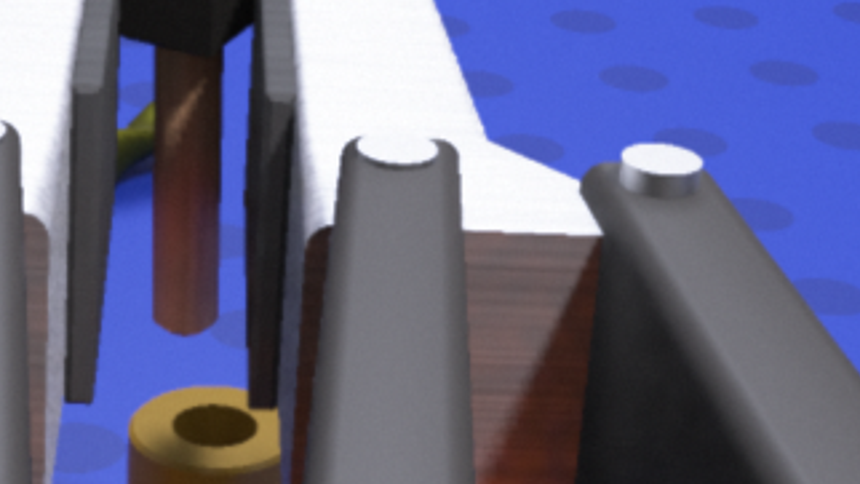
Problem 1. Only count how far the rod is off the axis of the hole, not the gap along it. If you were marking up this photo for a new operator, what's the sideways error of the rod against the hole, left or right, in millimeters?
Left, 3 mm
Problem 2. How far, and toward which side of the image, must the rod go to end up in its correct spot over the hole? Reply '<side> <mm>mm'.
right 3mm
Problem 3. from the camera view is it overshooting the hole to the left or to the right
to the left
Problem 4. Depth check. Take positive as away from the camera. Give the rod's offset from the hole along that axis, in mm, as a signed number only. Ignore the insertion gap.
+2
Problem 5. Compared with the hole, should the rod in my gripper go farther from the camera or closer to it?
It should go closer to the camera.
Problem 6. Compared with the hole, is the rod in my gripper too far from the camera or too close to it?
It's too far from the camera.
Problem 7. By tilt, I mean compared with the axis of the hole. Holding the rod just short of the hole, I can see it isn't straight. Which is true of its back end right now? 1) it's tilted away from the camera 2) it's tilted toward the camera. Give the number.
2
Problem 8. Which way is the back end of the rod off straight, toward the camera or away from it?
Toward the camera, by 3°.
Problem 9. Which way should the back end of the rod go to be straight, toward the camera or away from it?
Away from the camera, by 3°.
